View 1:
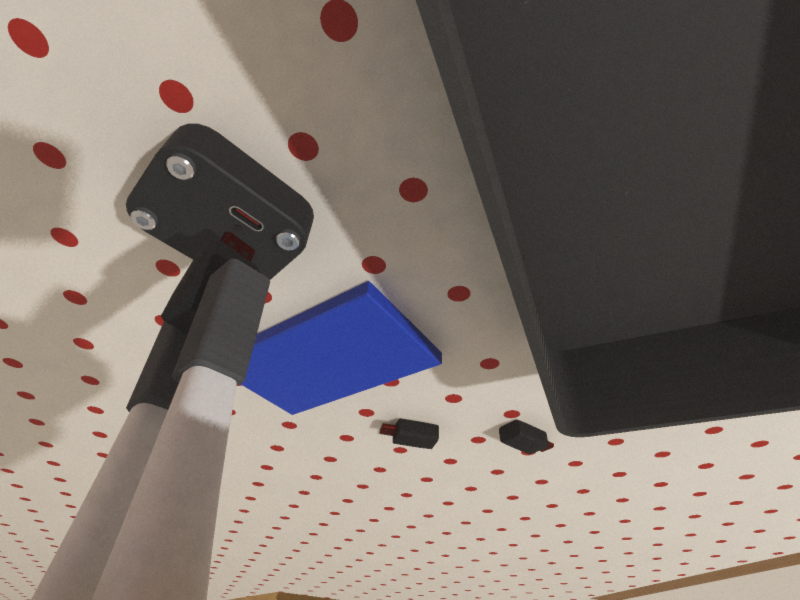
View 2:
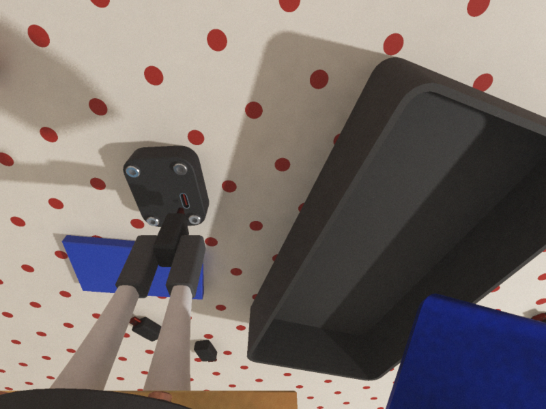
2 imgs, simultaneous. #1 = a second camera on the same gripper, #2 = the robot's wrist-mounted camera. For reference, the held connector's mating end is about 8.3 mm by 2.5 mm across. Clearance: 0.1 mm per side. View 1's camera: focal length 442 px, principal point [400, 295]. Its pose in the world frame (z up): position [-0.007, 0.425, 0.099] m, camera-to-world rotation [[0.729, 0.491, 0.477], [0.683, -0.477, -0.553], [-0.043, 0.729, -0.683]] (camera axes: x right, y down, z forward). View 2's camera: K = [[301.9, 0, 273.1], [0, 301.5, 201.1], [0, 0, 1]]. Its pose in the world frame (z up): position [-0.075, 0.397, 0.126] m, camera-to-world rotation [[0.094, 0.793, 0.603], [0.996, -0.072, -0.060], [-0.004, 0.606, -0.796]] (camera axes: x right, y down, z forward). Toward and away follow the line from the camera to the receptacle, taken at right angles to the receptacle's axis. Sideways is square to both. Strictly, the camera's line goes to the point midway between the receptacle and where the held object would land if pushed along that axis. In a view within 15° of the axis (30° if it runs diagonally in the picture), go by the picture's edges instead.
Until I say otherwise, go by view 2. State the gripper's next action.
Tilt the held connector's tail end 2° away from the camera, pivoting on its tip. Turn it 3° counterclockwise, as seen from its tail end. Shift the held connector 1 mm left. Then push it straight in.
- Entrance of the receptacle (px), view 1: [246, 218]
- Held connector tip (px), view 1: [240, 242]
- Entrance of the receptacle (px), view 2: [184, 200]
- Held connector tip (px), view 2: [182, 214]
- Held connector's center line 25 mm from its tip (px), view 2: [166, 253]
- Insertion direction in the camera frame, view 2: [0.00, -0.61, 0.80]
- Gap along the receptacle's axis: 9 mm
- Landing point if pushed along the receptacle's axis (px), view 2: [187, 201]
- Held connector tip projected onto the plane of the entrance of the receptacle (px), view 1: [251, 218]
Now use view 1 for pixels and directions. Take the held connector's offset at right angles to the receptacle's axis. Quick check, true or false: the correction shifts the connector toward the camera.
False
